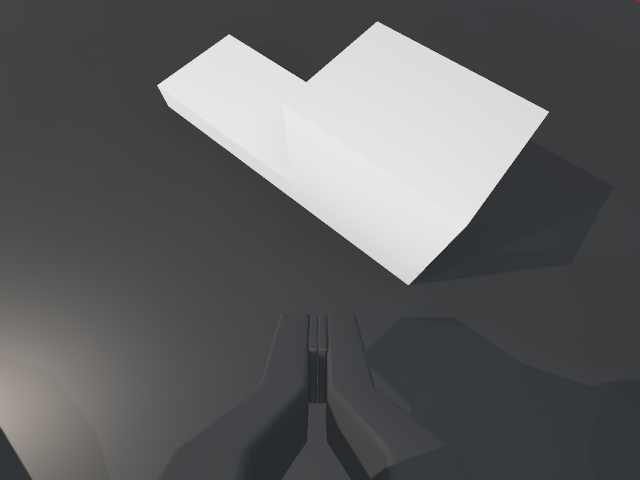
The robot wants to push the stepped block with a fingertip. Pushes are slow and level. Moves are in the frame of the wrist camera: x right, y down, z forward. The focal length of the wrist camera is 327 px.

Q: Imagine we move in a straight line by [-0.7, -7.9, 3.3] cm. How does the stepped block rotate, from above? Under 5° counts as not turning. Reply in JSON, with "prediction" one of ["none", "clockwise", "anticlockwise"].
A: {"prediction": "clockwise"}

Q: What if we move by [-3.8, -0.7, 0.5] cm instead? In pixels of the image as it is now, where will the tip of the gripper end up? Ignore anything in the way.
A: [202, 315]

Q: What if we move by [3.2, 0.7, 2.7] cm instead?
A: [398, 338]
